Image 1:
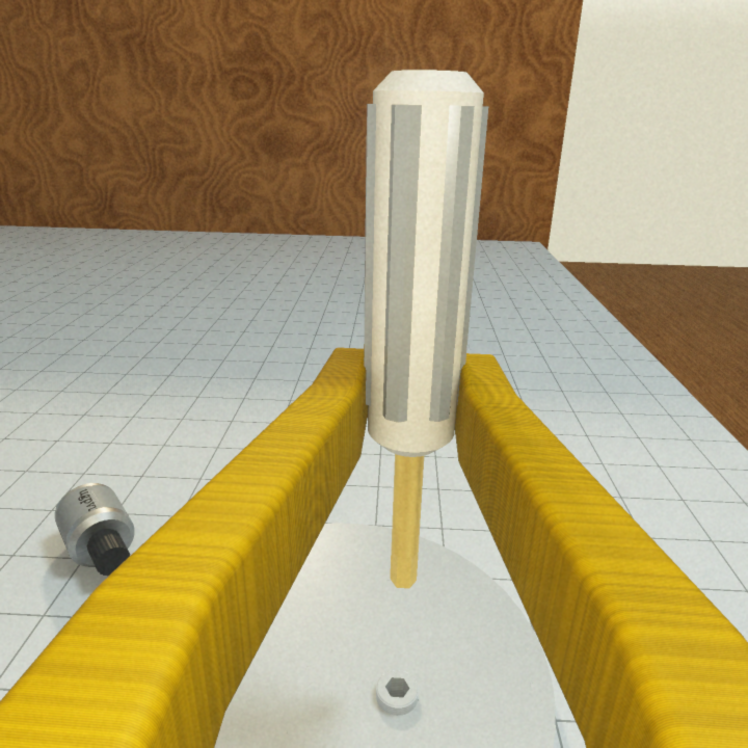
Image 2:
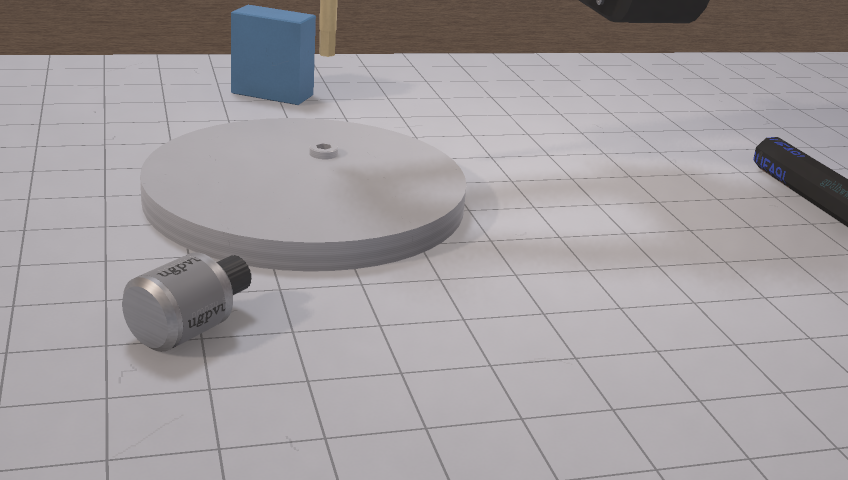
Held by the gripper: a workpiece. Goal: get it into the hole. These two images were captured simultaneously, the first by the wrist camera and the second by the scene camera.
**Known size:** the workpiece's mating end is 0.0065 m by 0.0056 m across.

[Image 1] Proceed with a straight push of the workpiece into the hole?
Yes. It's lined up and straight, so guide it straight in.
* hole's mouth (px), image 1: (397, 687)
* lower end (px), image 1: (403, 580)
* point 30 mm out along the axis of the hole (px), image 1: (401, 604)
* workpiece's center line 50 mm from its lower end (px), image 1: (412, 397)
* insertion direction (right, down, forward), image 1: [-0.02, 0.91, 0.41]
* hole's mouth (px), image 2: (323, 146)
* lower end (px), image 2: (326, 54)
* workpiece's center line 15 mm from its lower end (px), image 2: (328, 16)
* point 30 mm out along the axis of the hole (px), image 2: (326, 73)
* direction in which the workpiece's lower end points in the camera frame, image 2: [-0.07, 0.90, 0.43]
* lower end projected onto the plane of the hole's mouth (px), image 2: (323, 146)
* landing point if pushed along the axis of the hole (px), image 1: (397, 687)
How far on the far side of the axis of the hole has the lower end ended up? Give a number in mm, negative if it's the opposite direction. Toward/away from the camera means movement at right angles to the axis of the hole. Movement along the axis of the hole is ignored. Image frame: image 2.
0.0
